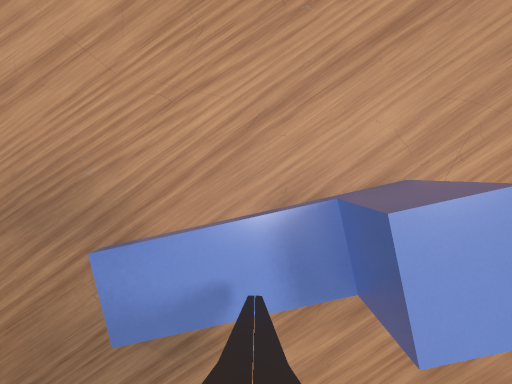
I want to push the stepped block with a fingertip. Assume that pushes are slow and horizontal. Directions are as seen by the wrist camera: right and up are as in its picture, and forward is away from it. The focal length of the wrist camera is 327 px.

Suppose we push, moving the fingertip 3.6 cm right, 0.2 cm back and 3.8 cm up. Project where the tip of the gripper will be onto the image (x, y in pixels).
(362, 195)

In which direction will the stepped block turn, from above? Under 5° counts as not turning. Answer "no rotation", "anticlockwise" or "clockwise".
clockwise
